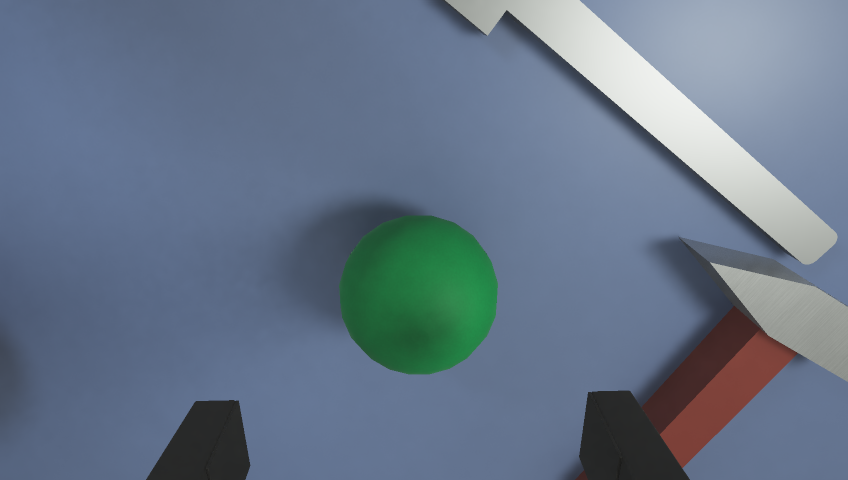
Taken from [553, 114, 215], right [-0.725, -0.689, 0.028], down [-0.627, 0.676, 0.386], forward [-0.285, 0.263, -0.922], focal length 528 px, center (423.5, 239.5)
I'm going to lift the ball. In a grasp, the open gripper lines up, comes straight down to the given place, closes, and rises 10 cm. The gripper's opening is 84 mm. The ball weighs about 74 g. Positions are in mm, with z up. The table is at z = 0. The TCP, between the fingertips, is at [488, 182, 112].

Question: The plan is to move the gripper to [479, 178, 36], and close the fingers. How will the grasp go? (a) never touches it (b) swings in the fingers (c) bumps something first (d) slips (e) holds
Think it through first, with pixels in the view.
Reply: Open fingertips: [326, 295] and [544, 291]
Their height above the table: 36 mm
Way in: clear.
The fingers overlap it by 26 mm from their tips.
Width at the pads: 59 mm
Once gripped, the pads press on it about 10° from head-on.
Weight: about 74 g
Center of mass: [418, 293], 3 mm horizontally from the middle of where it's gripped
The pads can hold that.
Answer: e

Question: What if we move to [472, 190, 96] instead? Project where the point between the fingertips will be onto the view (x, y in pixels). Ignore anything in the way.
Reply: [435, 433]

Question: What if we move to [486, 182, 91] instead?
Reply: [419, 379]

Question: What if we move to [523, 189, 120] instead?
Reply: [278, 390]
